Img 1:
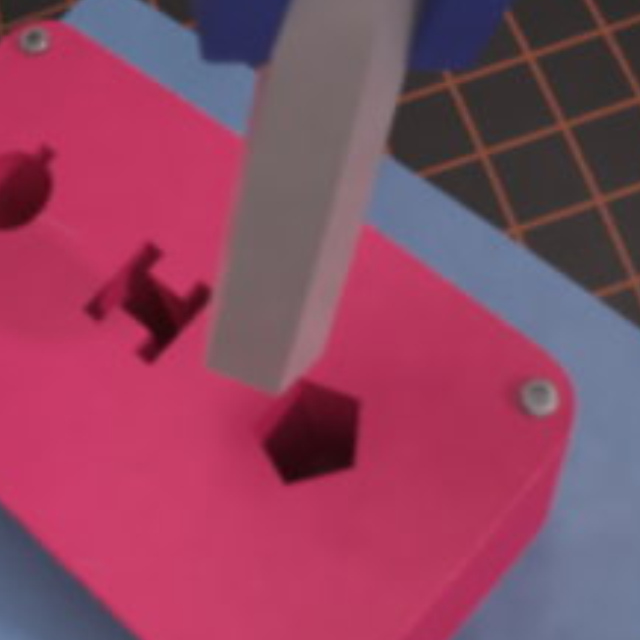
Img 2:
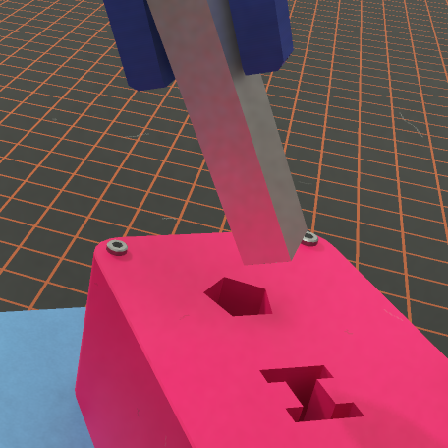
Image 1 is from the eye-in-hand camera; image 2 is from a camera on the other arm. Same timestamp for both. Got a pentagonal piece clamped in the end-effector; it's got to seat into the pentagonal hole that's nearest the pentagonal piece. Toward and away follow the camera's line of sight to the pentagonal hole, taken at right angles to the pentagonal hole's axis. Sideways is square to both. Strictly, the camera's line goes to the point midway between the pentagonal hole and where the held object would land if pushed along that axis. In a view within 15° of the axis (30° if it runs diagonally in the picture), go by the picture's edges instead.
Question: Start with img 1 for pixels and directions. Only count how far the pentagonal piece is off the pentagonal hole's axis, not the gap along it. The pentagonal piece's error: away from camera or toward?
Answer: Away from the camera.
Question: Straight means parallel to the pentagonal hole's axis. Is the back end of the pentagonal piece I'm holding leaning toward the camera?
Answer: No.
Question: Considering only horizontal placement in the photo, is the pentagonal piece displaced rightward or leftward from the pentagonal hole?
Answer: It's displaced leftward.
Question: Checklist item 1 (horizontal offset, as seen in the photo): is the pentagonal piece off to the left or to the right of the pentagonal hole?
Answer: Left
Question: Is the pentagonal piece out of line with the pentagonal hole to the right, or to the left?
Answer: left
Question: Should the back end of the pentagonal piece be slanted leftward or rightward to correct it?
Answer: It should be slanted leftward.
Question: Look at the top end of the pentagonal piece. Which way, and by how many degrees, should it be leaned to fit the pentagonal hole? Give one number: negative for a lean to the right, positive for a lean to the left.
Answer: +24°
